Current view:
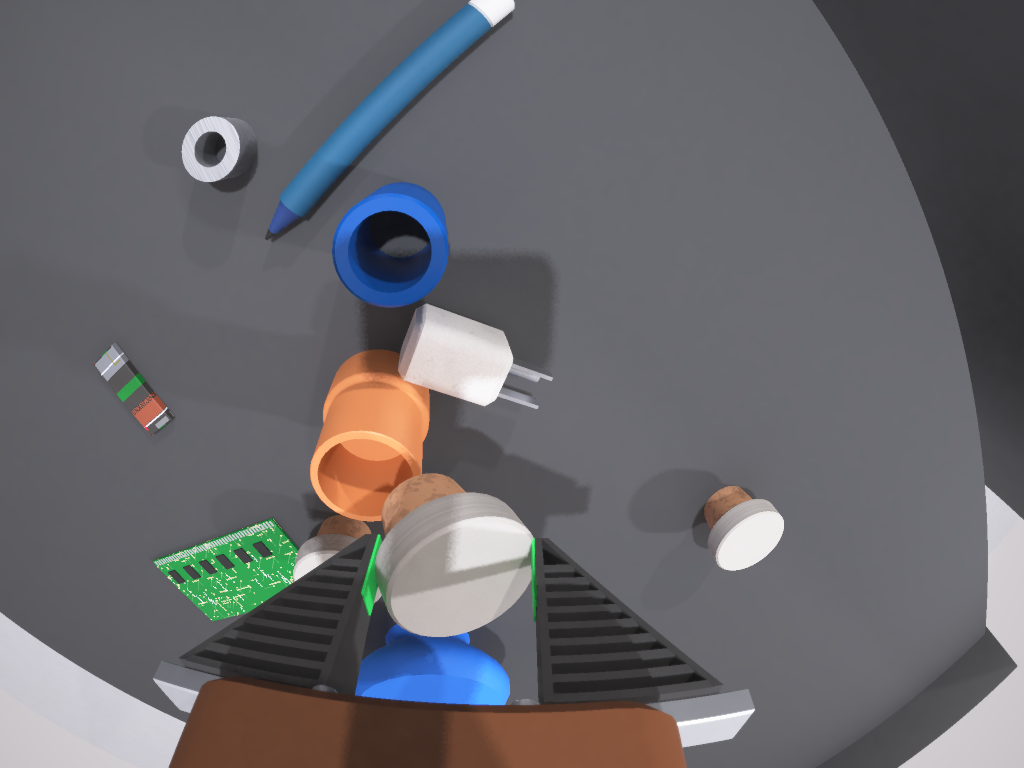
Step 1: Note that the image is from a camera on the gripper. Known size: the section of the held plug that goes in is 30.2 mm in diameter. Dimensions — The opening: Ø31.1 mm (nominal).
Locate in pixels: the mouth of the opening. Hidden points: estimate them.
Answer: x=365, y=479
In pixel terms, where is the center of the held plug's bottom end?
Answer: x=423, y=510
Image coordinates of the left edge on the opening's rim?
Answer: x=317, y=474
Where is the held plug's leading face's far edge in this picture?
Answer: x=420, y=543
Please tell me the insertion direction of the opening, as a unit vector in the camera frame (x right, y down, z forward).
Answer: [-0.14, -0.45, 0.88]
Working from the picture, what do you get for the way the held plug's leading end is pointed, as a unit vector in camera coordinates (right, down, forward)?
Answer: [-0.46, -0.38, 0.80]
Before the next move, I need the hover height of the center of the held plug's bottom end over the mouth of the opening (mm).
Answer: 11 mm
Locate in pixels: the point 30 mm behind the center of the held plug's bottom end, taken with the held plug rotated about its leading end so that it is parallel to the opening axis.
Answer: x=424, y=585
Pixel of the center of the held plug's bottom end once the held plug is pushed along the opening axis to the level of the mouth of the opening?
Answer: x=423, y=487
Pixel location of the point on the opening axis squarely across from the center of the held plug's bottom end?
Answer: x=361, y=502
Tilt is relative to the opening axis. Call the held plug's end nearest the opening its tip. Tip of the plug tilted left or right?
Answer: Left
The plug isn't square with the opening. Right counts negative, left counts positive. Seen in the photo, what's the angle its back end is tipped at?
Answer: -19°
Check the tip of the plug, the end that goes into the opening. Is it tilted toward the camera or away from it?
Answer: Away from it
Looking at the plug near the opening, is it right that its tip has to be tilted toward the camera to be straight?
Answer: Yes
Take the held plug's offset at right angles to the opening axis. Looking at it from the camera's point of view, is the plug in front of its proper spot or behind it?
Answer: behind
